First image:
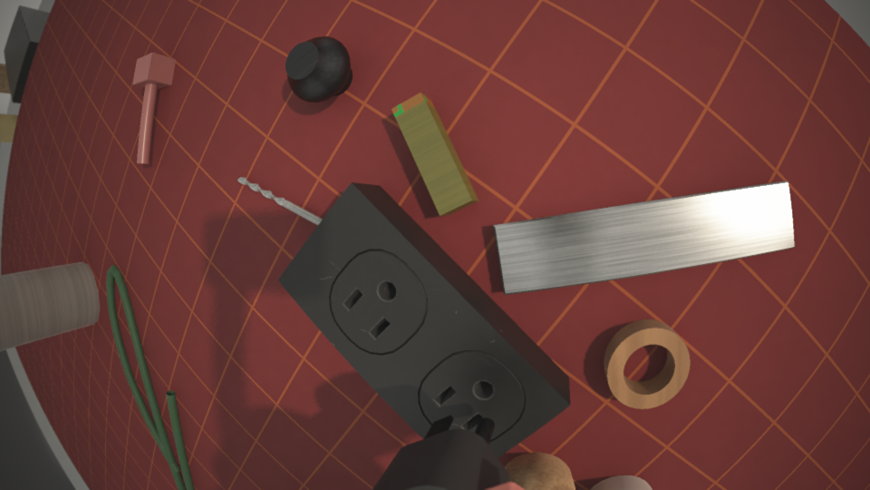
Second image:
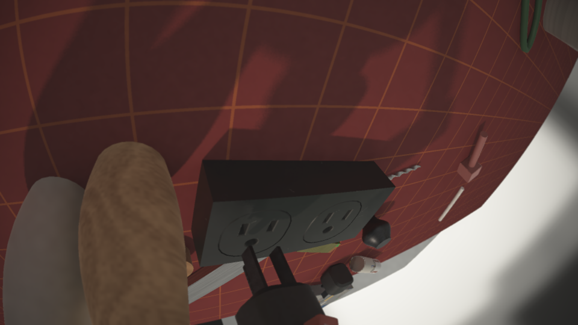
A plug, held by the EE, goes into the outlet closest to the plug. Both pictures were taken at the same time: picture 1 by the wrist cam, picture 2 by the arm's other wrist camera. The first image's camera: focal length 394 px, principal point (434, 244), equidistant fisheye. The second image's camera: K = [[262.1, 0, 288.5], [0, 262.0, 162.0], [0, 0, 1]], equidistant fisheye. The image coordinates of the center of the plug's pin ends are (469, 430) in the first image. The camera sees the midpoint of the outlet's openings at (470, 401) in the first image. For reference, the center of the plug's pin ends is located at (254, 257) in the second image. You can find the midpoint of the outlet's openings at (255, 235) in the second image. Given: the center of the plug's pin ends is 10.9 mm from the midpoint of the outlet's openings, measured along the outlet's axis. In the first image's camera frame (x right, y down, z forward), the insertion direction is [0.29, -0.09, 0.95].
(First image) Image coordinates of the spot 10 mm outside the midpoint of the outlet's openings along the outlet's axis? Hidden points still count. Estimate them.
(462, 416)
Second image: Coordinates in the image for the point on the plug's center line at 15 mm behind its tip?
(267, 291)
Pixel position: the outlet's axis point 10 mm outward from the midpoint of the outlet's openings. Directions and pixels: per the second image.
(263, 255)
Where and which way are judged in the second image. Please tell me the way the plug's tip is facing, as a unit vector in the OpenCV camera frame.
[-0.38, -0.63, 0.68]
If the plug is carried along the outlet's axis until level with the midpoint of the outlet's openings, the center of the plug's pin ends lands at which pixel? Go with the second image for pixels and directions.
(245, 234)
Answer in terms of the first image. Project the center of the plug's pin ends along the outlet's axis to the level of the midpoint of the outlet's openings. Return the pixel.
(477, 412)
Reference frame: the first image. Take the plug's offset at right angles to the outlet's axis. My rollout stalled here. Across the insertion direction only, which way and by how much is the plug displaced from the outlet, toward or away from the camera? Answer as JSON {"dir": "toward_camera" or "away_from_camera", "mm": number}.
{"dir": "away_from_camera", "mm": 3.1}
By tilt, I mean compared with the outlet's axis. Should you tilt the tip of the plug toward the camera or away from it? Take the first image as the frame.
away
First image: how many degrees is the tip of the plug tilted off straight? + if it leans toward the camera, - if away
+2°
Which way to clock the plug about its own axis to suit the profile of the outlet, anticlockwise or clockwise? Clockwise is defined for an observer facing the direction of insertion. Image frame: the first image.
Anticlockwise
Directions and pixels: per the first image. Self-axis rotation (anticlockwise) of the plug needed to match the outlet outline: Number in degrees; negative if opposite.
14
